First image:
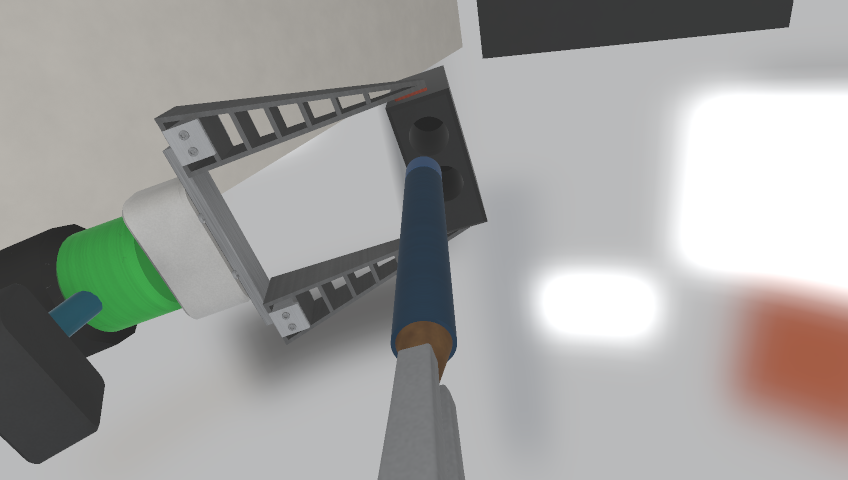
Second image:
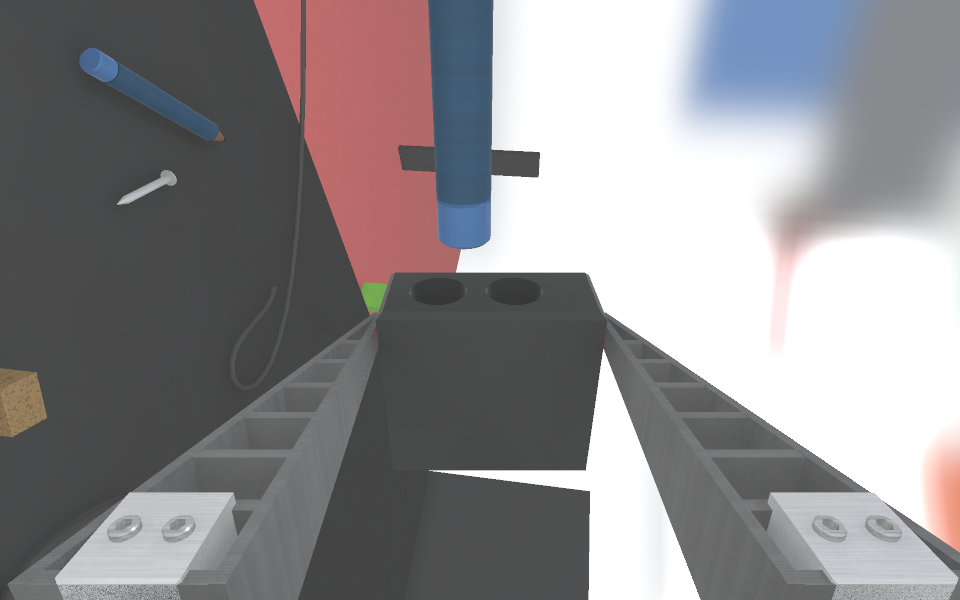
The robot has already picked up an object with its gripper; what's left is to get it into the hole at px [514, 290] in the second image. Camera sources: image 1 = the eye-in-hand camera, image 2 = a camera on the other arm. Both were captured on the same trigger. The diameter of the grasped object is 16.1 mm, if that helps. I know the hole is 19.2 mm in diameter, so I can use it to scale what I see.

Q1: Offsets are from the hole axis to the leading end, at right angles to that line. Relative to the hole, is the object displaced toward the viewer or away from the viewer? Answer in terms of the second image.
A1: Toward the viewer
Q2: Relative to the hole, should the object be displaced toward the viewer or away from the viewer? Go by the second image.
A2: Away from the viewer
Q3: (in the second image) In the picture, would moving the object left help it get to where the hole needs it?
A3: No
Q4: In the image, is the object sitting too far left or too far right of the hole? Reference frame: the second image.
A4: Left
